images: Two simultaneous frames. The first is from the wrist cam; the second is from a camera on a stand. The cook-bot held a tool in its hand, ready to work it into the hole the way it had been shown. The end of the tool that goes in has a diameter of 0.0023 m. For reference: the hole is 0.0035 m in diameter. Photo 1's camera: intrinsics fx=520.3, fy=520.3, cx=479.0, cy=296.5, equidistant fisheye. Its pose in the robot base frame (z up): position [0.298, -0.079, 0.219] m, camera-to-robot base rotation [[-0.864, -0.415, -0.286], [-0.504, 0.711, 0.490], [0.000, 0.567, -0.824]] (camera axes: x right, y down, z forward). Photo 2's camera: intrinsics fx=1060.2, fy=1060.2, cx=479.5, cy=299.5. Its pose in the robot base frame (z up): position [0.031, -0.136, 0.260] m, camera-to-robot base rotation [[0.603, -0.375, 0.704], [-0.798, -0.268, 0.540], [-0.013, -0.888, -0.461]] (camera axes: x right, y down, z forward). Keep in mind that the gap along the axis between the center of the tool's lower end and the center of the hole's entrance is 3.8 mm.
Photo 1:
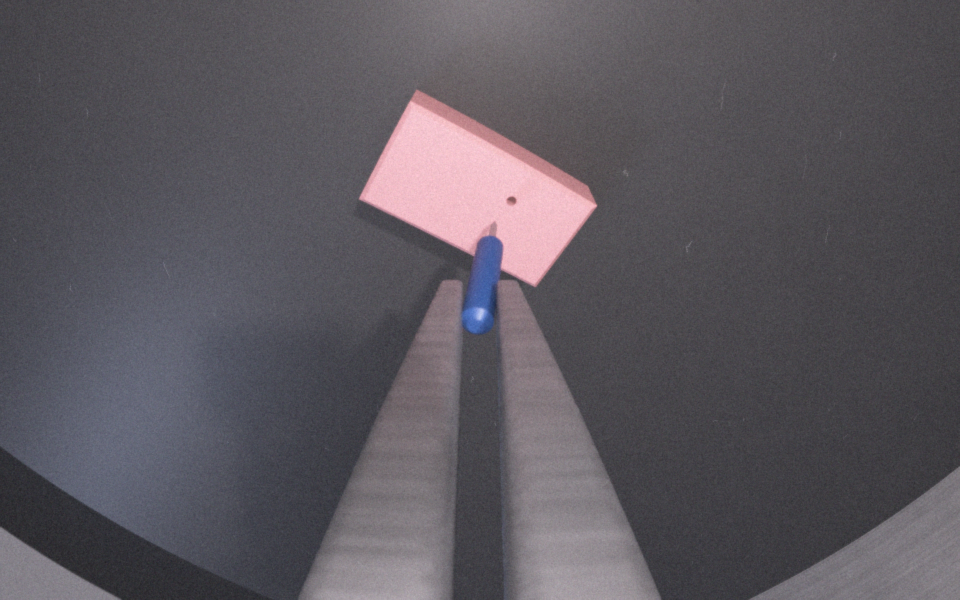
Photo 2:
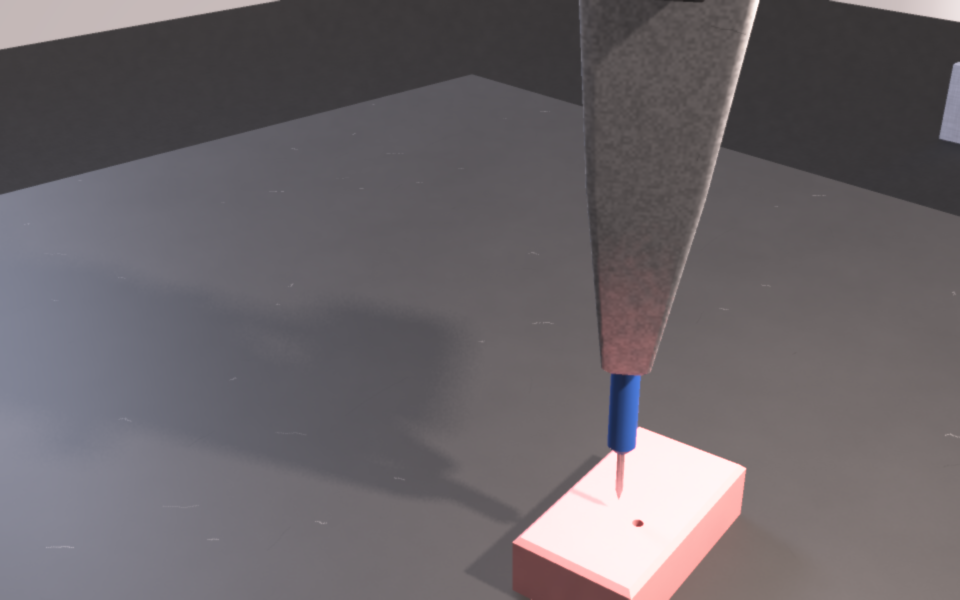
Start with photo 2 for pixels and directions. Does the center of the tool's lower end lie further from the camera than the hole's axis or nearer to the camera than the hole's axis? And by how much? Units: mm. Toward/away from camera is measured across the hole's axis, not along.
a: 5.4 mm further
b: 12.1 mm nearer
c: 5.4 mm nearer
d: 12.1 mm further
a
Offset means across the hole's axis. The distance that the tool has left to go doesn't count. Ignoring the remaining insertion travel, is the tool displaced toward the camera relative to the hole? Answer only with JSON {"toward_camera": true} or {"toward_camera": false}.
{"toward_camera": false}
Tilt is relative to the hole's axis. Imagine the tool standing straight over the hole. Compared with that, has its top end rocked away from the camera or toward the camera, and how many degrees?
Away from the camera, 6.0 degrees.
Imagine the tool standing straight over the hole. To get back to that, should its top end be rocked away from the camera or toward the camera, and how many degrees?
Toward the camera, 6.0 degrees.
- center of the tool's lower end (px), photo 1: (494,221)
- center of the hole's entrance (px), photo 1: (511,200)
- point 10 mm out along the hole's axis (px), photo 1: (513,213)
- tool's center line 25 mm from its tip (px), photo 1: (488,258)
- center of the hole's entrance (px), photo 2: (637,523)
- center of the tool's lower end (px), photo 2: (618,499)
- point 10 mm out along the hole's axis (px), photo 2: (639,495)
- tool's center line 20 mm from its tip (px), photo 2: (621,439)
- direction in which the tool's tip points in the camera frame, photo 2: [0.00, 0.93, 0.37]
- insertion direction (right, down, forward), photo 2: [0.01, 0.89, 0.46]
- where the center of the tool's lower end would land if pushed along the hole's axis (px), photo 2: (617,509)
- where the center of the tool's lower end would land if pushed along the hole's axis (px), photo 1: (494,216)
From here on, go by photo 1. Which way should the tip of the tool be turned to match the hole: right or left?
Left
